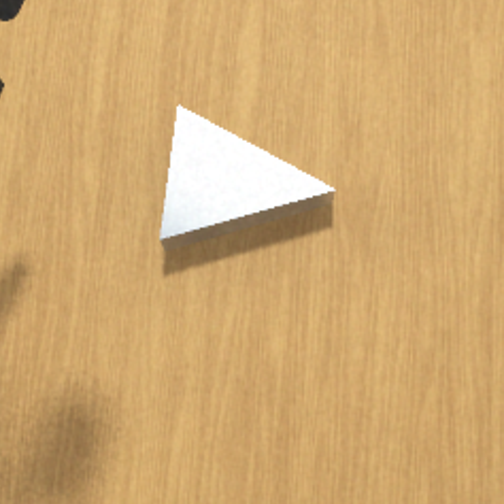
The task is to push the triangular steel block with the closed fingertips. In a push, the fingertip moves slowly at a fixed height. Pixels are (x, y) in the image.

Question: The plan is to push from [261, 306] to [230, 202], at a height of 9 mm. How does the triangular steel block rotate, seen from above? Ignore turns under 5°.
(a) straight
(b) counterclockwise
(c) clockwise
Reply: a
